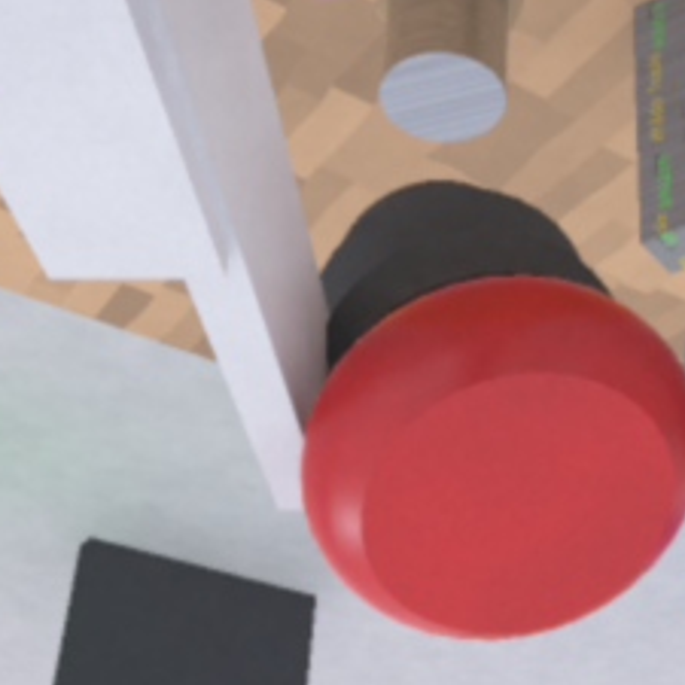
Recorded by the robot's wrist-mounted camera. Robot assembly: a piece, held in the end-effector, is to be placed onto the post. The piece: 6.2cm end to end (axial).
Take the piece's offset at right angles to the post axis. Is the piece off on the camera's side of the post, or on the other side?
the other side
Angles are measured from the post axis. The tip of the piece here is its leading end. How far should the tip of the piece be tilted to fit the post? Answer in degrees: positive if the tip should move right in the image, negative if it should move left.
+10°
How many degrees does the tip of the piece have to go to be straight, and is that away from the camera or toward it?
30°, toward the camera
